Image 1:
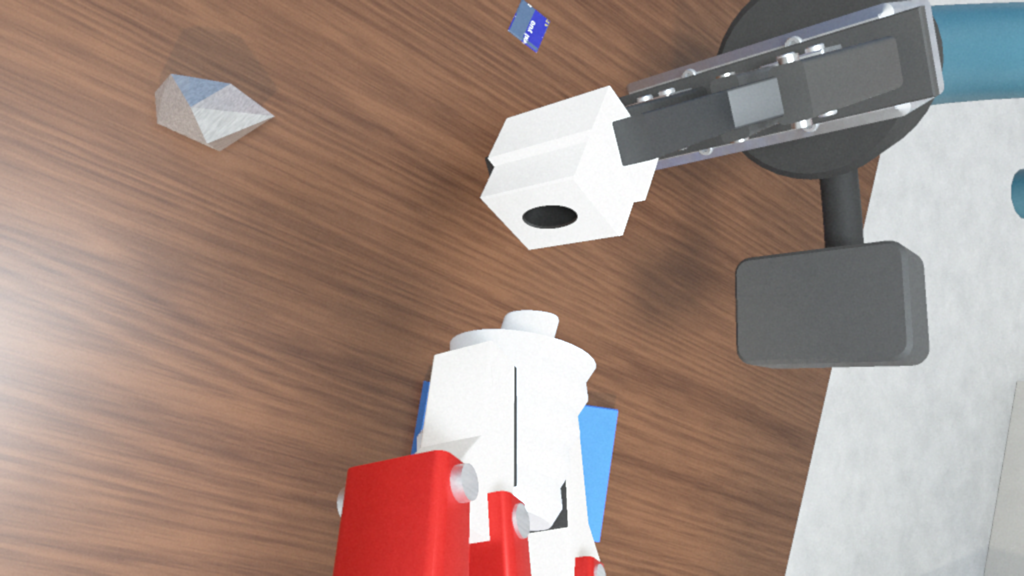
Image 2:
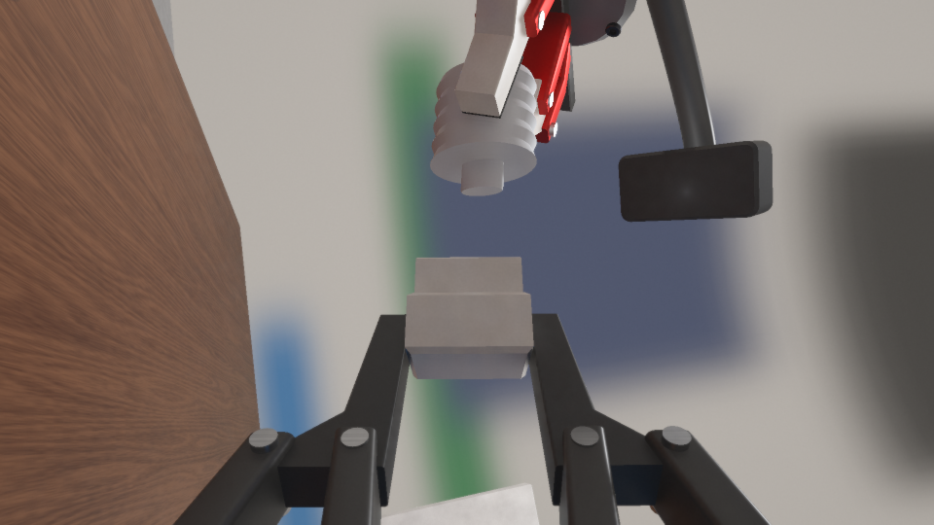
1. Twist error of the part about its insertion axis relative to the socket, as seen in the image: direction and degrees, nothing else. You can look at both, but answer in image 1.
clockwise 12.0°
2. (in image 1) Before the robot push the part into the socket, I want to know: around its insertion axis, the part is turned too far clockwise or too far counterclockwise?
Too far clockwise
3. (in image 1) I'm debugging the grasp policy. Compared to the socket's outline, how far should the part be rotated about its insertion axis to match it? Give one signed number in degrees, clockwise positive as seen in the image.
-12.0°
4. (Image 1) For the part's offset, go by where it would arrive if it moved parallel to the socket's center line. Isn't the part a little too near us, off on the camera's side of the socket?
Yes
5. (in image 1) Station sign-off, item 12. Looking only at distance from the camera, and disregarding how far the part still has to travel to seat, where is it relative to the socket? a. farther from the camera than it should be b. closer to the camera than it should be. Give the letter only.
b
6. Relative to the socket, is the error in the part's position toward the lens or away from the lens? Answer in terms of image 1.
Toward the lens
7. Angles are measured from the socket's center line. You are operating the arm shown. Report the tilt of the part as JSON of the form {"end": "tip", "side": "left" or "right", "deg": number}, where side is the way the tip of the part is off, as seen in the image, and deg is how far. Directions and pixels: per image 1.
{"end": "tip", "side": "left", "deg": 4.1}
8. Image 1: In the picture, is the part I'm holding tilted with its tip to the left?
Yes
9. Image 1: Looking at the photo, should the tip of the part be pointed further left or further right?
It should be pointed further right.
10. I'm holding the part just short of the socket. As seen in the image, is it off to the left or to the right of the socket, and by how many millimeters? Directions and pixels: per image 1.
To the right, 3.9 mm
